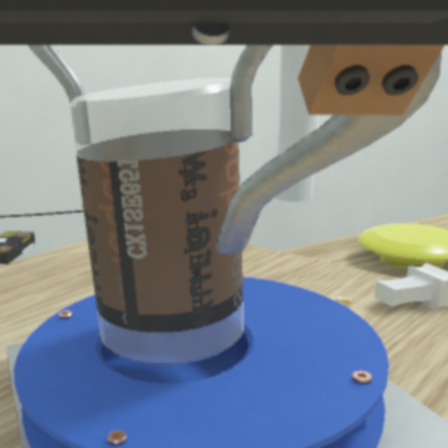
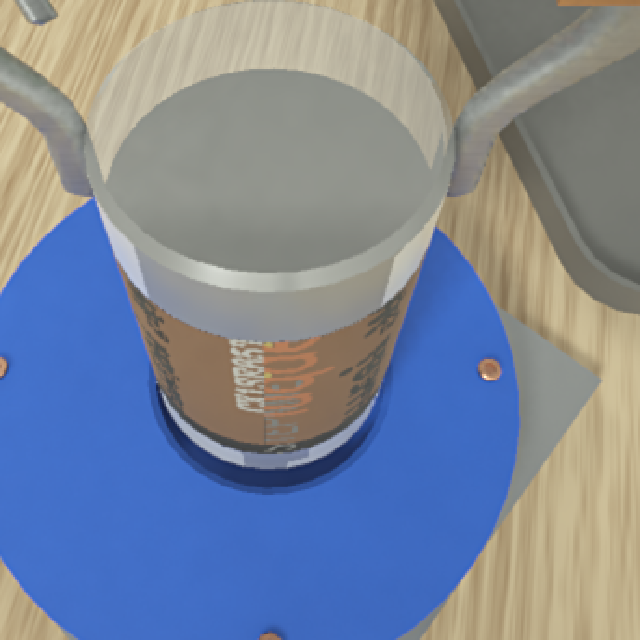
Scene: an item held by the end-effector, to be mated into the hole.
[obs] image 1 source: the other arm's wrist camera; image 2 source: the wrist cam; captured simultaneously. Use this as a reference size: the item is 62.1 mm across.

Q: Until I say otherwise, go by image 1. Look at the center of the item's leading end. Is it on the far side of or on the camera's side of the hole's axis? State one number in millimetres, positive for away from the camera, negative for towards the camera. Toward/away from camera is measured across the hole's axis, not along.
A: -1
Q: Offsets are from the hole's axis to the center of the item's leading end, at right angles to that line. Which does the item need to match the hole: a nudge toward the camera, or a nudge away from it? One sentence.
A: It needs a nudge away from the camera.
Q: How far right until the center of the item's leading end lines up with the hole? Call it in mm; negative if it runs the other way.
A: 0
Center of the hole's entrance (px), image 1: (172, 340)
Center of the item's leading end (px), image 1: (170, 329)
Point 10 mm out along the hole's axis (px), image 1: (171, 320)
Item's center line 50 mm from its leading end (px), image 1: (161, 220)
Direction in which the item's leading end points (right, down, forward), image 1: [0.13, 0.92, 0.37]
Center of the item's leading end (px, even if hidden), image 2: (269, 357)
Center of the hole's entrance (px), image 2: (270, 369)
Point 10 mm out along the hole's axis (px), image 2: (270, 355)
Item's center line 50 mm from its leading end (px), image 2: (269, 269)
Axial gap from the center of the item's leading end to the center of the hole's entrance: 6 mm
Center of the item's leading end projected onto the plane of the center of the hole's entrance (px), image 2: (269, 365)
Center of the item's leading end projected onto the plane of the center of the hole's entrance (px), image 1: (171, 341)
